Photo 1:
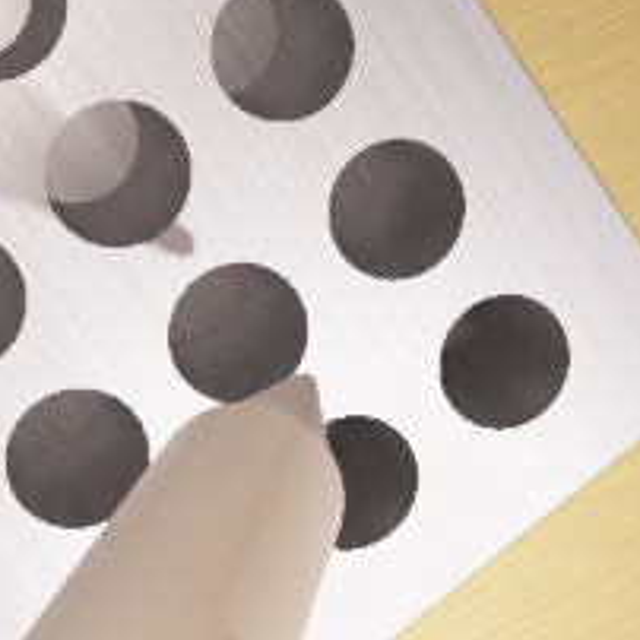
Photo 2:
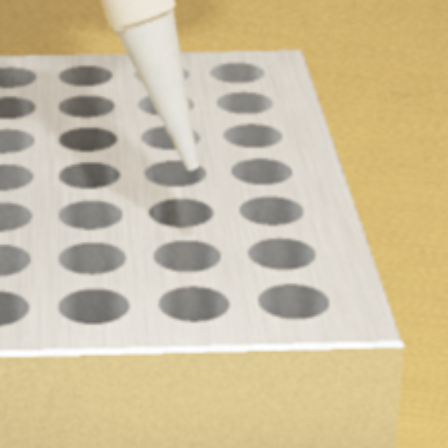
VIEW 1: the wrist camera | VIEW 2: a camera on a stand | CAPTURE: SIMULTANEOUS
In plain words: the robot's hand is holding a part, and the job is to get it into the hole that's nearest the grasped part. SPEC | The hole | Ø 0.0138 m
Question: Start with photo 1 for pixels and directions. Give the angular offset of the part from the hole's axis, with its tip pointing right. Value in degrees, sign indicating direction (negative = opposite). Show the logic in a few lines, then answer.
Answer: Tip at (304, 385)
50 mm back along its center line: (197, 592)
If it were straight, that would be at (521, 586)
The difference has a component of 307.8 px left
At about 16.66 px/mm, that's 307.8 / 16.66 = 18.5 mm
Its back end leans asin(18.5 / 50) = 22° that way, so its tip points right
Final answer: 22
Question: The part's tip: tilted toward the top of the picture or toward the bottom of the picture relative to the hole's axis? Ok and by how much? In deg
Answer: 0°
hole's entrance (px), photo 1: (238, 333)
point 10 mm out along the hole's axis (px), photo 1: (263, 356)
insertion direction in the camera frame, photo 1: [-0.22, -0.18, 0.96]
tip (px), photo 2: (192, 168)
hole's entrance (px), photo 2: (187, 256)
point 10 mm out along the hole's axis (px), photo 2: (187, 211)
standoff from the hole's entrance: 20.0 mm
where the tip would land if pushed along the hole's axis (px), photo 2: (191, 258)
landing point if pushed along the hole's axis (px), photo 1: (251, 336)
